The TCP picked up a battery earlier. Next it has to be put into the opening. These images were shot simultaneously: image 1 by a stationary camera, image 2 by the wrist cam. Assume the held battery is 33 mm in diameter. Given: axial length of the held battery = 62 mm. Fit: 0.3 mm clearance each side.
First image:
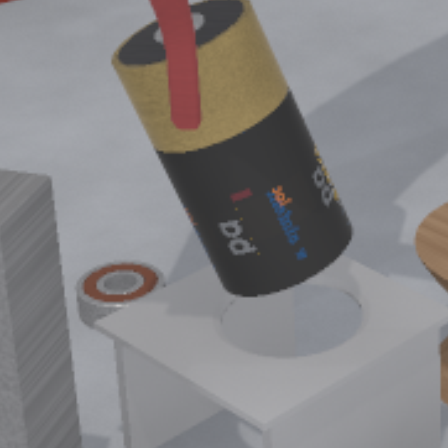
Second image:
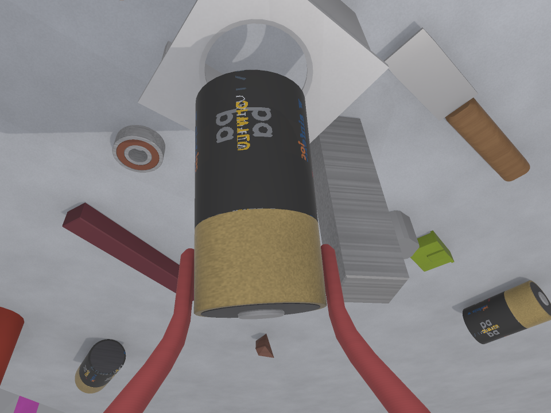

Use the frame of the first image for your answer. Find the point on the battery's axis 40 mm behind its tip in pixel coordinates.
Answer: (219, 111)
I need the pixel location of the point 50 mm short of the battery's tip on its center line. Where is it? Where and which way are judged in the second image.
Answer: (258, 268)
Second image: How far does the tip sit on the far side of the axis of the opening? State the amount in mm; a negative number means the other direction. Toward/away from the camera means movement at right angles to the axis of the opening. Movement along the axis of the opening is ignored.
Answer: 0.8
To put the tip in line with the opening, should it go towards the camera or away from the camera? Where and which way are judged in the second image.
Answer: towards
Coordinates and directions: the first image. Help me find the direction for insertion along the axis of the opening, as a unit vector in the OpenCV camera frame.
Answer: [-0.03, 0.90, 0.43]
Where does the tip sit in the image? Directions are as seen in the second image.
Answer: (250, 105)
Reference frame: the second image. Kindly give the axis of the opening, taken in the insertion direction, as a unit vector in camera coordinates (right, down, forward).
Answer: [-0.05, -0.76, 0.65]
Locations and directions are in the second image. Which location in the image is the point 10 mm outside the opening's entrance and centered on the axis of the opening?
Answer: (257, 93)
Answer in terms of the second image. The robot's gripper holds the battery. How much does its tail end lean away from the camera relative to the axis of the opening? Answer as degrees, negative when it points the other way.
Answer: 20
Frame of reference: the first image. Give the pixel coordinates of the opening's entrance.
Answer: (292, 314)
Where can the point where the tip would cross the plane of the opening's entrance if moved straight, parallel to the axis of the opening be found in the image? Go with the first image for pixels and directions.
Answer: (290, 309)
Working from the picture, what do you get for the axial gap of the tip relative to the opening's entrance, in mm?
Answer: 14.8 mm
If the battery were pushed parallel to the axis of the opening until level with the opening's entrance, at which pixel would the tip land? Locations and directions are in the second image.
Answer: (250, 78)
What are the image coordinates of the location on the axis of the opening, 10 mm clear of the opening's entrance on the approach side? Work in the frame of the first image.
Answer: (290, 278)
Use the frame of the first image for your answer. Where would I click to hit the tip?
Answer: (287, 255)
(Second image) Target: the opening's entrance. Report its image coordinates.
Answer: (256, 76)
